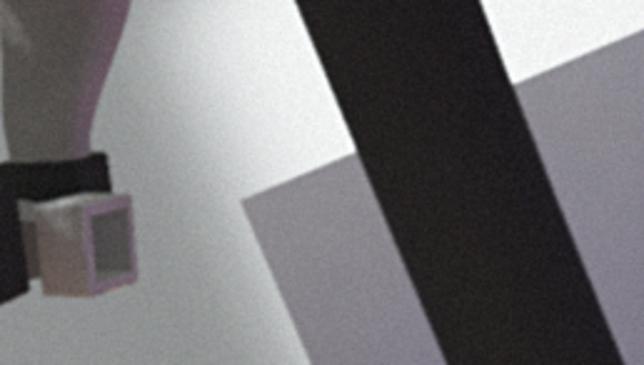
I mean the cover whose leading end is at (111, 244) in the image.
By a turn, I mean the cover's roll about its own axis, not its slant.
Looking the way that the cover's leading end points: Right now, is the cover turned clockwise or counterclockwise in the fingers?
counterclockwise
